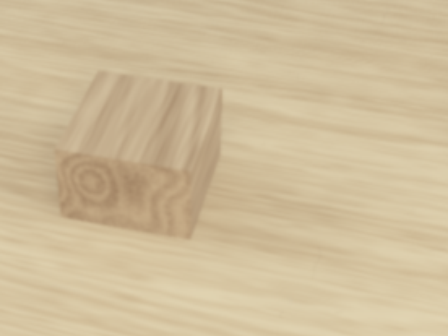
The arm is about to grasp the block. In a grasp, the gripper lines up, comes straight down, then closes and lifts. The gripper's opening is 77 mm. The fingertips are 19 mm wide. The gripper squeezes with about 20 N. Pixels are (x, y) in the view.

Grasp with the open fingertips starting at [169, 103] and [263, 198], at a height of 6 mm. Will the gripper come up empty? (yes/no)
yes
